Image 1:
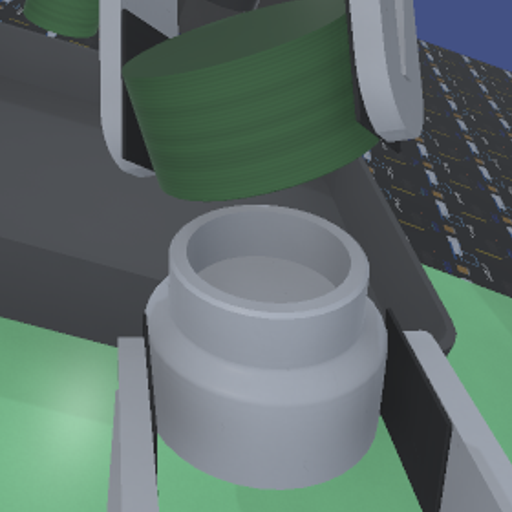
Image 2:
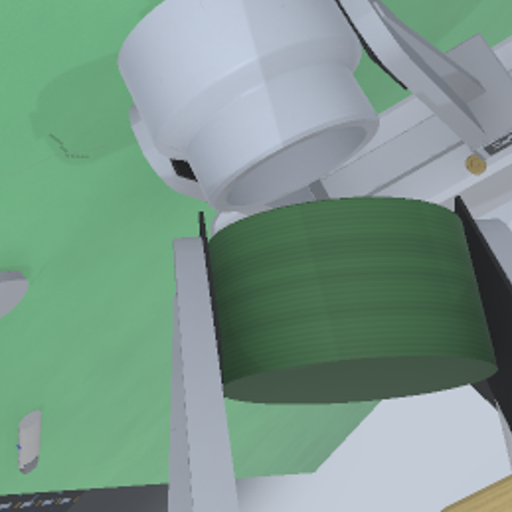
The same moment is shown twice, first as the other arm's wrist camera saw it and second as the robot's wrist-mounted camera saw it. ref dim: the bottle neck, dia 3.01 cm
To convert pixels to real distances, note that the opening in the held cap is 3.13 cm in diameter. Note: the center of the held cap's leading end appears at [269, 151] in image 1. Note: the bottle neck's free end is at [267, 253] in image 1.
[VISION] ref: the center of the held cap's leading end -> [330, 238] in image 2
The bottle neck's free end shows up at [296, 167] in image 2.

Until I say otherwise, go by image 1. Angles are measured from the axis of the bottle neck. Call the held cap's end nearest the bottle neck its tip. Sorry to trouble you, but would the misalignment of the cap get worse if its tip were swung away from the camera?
No

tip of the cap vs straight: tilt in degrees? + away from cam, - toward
-8°

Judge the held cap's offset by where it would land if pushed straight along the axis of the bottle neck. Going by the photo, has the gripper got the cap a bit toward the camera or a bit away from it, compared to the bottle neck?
A bit away from the camera, 8.4 mm.

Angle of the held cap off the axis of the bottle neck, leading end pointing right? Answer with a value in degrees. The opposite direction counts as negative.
19
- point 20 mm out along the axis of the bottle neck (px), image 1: [273, 136]
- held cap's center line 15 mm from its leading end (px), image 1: [242, 61]
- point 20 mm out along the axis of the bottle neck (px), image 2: [361, 287]
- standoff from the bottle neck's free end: 13.3 mm
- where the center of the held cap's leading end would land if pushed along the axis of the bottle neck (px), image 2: [286, 157]
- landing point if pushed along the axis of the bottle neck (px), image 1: [265, 224]
